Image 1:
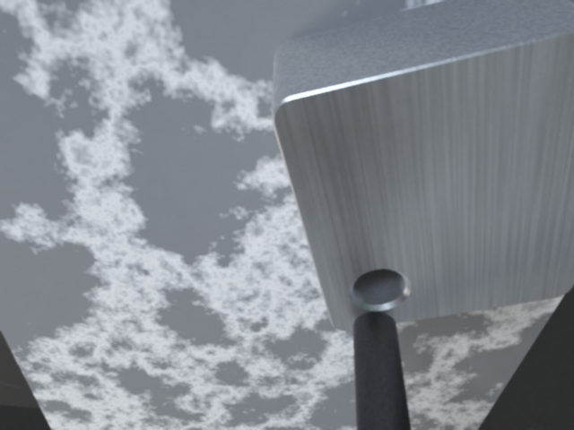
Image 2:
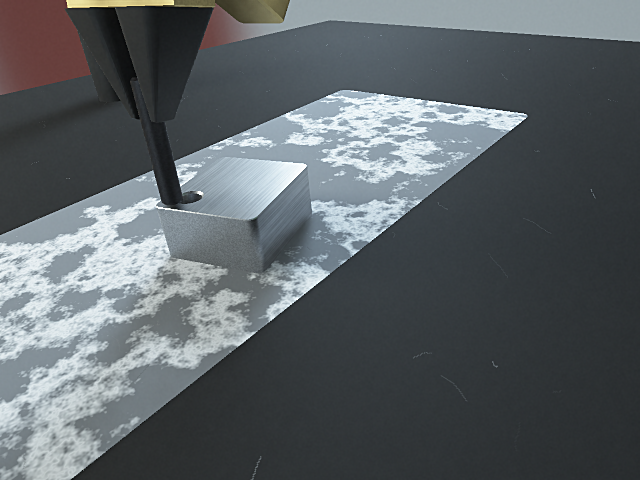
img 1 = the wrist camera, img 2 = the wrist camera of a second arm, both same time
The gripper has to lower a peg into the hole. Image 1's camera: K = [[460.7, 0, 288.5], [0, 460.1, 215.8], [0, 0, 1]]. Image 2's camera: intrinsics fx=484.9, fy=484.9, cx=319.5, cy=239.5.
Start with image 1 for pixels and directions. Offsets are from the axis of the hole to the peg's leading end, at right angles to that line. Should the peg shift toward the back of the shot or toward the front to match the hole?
Toward the front

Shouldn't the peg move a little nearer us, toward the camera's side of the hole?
Yes

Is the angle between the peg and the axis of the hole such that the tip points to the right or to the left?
right

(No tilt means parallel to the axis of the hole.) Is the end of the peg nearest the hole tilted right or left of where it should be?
right

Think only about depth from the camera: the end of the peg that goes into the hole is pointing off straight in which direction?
Away from the camera
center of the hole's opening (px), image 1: x=379, y=290
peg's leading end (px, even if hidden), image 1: x=374, y=323
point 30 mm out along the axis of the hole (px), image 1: x=402, y=390
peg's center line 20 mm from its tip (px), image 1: x=379, y=382
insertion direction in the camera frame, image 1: [-0.01, -0.62, 0.78]
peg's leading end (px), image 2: x=173, y=202
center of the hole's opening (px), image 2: x=189, y=197
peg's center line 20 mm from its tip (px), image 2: x=164, y=169
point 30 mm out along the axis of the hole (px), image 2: x=177, y=150
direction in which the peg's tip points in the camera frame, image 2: [0.11, 0.90, 0.41]
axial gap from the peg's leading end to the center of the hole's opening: 1.8 mm
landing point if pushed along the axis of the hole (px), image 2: x=173, y=205
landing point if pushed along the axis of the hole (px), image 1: x=373, y=318
